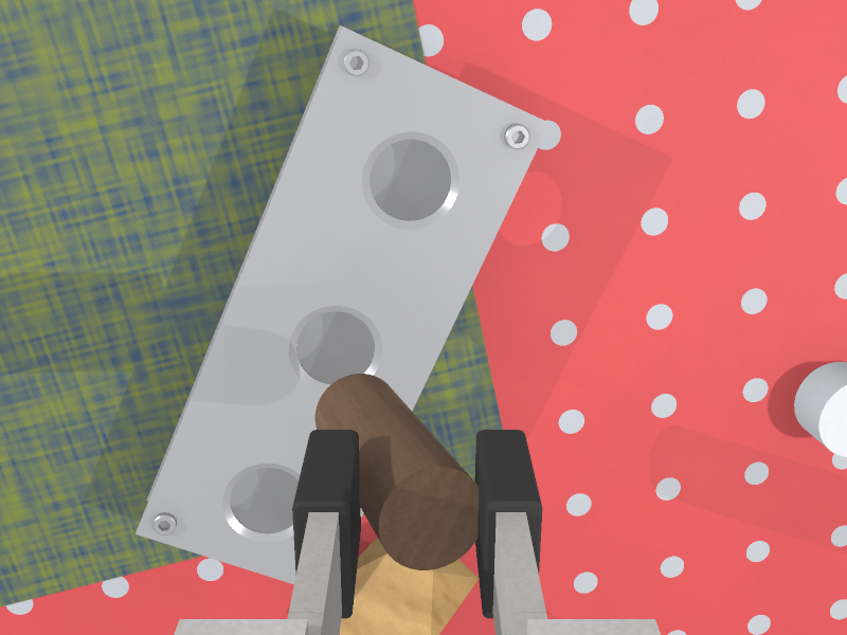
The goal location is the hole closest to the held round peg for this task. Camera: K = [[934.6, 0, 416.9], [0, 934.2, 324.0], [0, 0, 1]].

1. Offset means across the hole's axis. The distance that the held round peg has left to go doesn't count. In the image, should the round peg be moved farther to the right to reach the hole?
No
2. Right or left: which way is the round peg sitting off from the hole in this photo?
right
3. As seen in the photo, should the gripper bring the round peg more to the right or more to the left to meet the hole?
It should bring it more to the left.
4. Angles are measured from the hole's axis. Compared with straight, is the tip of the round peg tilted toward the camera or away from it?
The tip is tilted 3° away from the camera.
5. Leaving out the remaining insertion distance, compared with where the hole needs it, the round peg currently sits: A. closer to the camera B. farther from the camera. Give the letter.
B
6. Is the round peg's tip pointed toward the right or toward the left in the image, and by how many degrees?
Toward the left, 11°
